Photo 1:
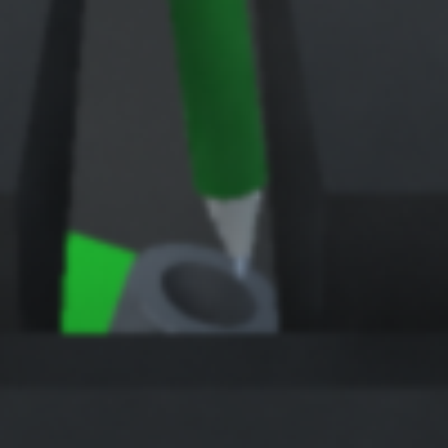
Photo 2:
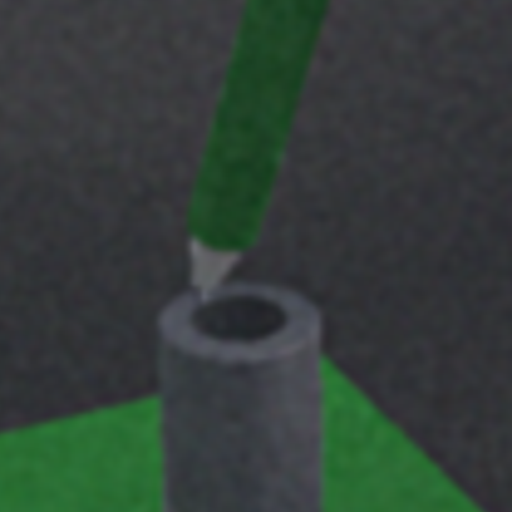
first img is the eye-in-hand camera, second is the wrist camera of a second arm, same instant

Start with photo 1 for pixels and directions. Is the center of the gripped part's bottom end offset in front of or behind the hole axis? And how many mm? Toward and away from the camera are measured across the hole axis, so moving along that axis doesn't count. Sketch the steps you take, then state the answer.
Photo 1: lower end at (242, 274), hole at (208, 294)
Photo 2: lower end at (200, 300), hole at (239, 318)
Let g be the gap along the axis, d the offset away from photo 1's camera, and s the offset to the right in photo 1
s ≈ 2.5 mm
In photo 1 it looks 3.0 mm out along the axis: 0.83 g + 0.55 d = 3.0
In photo 2 it looks -3.8 mm across the axis (right is positive): -0.95 d - 0.3 s = -3.8
Solving: g = 1.5 mm, d = 3.2 mm
Final answer: behind, 3.2 mm
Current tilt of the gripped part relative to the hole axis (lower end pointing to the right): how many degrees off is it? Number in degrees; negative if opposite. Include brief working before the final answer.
Lower end at (242, 274)
20 mm back along its center line: (220, 100)
If it were straight, that would be at (305, 106)
The difference has a component of 81.5 px to the left
At about 10.45 px/mm, that's 81.5 / 10.45 = 7.8 mm
Its top leans asin(7.8 / 20) = 23° that way, so its lower end points to the right
Final answer: 23
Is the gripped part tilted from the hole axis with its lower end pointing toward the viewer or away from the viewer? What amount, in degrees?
away, 6 deg
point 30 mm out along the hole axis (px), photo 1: (303, 35)
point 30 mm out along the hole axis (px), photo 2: (233, 40)
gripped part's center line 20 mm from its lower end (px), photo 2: (240, 162)
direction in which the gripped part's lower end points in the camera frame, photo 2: [-0.21, 0.67, 0.71]
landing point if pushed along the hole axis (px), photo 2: (200, 313)
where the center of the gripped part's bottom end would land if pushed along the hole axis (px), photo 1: (238, 286)
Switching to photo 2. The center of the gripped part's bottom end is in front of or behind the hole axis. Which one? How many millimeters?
behind, 1.4 mm
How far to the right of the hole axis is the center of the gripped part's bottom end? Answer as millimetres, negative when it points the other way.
-3.8
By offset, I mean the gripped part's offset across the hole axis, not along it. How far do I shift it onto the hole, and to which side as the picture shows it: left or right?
3.8 mm to the right
